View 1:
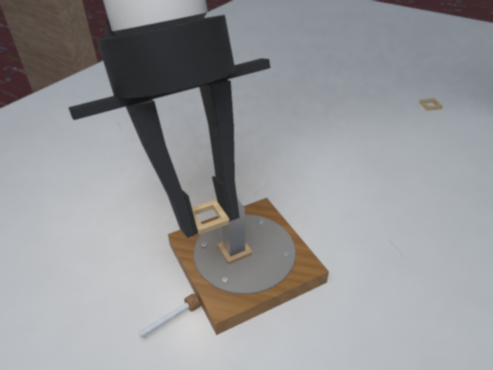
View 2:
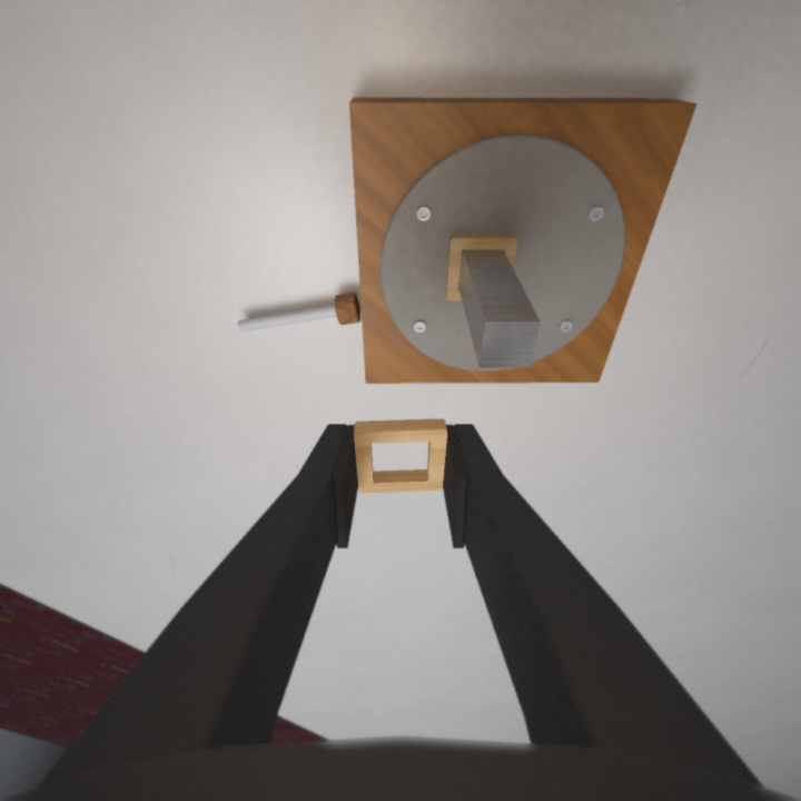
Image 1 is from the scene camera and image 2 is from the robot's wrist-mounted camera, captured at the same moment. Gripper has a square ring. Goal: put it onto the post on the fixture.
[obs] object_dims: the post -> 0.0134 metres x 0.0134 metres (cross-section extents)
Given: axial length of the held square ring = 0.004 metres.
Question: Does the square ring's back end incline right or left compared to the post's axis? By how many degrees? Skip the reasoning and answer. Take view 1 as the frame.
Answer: 2 deg right
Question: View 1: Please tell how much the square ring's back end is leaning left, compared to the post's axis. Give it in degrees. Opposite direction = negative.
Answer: -2
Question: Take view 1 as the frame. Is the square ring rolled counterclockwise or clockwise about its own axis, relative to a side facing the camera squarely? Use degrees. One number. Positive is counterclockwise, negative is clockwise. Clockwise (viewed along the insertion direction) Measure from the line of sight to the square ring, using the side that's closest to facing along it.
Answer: 22
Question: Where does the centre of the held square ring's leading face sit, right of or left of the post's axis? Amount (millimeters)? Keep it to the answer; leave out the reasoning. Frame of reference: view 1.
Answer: 17.7 mm left
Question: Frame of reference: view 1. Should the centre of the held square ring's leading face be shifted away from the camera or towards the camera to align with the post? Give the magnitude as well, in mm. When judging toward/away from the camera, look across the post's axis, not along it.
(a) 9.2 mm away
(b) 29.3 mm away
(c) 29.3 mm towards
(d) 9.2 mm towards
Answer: b
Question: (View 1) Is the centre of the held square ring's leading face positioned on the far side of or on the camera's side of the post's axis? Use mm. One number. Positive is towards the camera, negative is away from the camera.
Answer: 29.3
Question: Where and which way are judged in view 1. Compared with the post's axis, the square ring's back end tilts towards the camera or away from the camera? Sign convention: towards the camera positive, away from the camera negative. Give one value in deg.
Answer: -1
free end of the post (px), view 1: (232, 205)
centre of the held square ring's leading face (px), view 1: (207, 218)
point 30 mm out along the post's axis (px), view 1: (230, 173)
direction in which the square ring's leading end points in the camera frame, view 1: [-0.02, 0.77, 0.64]
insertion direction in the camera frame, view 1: [0.01, 0.76, 0.65]
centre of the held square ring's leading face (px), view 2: (400, 451)
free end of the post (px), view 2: (508, 345)
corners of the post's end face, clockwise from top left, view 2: (485, 321), (540, 321), (530, 367), (479, 367)
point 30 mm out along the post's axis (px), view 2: (538, 425)
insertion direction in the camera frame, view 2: [-0.01, -0.63, 0.78]
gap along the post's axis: 16.9 mm
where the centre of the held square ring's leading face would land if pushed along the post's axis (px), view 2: (399, 407)
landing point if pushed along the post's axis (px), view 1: (209, 236)
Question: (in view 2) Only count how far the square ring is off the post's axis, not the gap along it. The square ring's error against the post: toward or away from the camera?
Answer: Away
